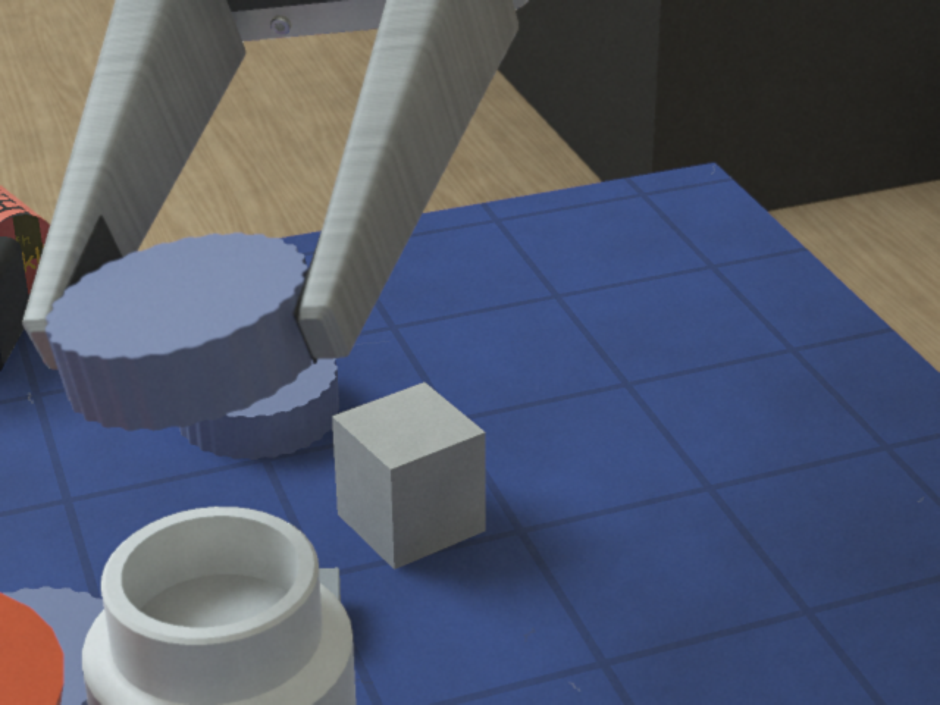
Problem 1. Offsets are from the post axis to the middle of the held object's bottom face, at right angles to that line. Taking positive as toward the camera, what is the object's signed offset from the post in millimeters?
-2.4 mm
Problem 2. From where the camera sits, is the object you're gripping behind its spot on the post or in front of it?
Behind
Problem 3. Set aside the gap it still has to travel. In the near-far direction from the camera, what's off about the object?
It's too far from the camera.
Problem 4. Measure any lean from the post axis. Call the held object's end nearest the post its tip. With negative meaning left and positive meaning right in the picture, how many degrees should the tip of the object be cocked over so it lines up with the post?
-9°
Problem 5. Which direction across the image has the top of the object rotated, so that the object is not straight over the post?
Left
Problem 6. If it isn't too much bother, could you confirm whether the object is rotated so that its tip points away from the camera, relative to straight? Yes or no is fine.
No
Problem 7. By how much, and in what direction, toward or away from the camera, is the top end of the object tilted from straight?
6° away from the camera
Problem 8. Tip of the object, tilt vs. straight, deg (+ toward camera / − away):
6°
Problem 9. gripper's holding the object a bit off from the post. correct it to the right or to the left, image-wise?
to the left
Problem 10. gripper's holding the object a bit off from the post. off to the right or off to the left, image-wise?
to the right
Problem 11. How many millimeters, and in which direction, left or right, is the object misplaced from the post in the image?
1.4 mm, right
